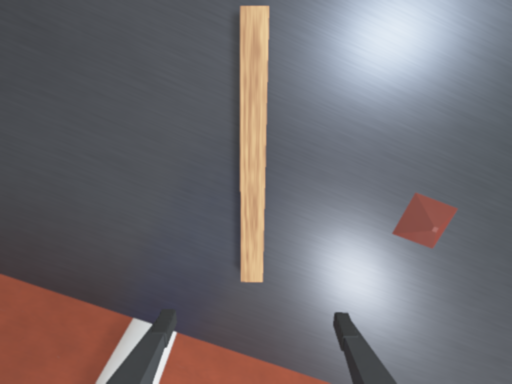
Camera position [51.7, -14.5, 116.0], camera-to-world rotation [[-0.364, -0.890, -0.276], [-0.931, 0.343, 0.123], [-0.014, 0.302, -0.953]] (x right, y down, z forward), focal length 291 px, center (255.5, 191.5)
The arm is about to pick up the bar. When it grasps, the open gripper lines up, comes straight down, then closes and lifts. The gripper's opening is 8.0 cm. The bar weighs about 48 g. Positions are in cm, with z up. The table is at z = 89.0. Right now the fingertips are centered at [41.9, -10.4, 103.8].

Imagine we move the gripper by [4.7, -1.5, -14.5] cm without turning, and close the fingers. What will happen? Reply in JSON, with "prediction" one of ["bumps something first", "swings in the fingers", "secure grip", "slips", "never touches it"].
{"prediction": "secure grip"}
